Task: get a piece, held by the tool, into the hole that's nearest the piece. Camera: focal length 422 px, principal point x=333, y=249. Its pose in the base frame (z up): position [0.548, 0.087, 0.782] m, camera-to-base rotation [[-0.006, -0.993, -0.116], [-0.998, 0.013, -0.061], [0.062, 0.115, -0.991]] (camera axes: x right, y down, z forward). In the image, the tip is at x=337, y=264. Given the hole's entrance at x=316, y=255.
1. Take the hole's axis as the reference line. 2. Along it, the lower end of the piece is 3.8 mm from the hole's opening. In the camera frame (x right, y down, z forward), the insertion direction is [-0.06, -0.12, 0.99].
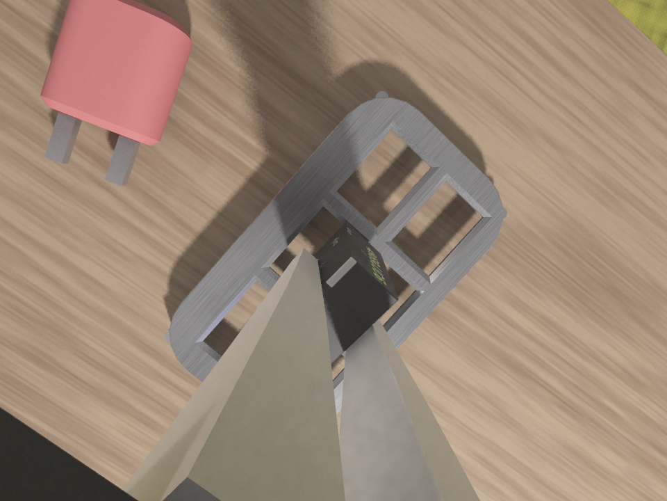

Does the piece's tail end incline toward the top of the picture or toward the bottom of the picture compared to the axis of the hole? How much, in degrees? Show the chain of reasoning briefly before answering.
Tip at x=337, y=264
30 mm back along its center line: x=338, y=293
If it were straight, that would be at x=344, y=278
The difference has a component of 14.8 px toward the bottom of the picture
At about 3.21 px/mm, that's 14.8 / 3.21 = 4.6 mm
Its tail end leans asin(4.6 / 30) = 9° that way, so its tip points toward the top of the picture
Final answer: 9° down
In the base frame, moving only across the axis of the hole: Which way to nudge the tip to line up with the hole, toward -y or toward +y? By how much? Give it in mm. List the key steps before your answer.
Move to the right ≈ -7.8 mm, along [-0.01, -1.00, 0.00]
Move toward the bottom of the picture ≈ -2.9 mm, along [-1.00, 0.01, 0.00]
y: -7.8 × -1.0 + -2.9 × 0.01 = 7.8 mm
Final answer: 7.8 mm +y
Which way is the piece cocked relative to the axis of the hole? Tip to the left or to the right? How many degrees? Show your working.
Tip at x=337, y=264
30 mm back along its center line: x=338, y=293
If it were straight, that would be at x=344, y=278
The difference has a component of 5.9 px to the left
At about 3.25 px/mm, that's 5.9 / 3.25 = 1.8 mm
Its tail end leans asin(1.8 / 30) = 3° that way, so its tip points to the right
Final answer: 3° right
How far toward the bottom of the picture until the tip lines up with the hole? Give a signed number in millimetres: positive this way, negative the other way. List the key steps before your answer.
Tip at x=337, y=264, hole at x=316, y=255
Gap along the axis ≈ 3.8 mm
Pushed straight in, it lands at x=336, y=262
Its miss has a component of 7.5 px toward the bottom of the picture
Scale that way ≈ 2.58 px/mm
Offset = 7.5 / 2.58 = 2.9 mm
Final answer: -2.9
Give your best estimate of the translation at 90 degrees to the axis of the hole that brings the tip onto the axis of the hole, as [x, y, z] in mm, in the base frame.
[3.0, 7.8, 0.0]
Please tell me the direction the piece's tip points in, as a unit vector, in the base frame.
[0.15, -0.06, -0.99]
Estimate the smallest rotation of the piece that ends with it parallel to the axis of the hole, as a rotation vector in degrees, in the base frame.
[4, 9, 0]
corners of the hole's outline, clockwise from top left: x=323, y=206, x=364, y=243, x=309, y=303, x=268, y=267
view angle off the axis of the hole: 8°
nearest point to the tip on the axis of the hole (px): x=316, y=256
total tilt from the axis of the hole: 10°
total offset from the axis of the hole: 8.3 mm
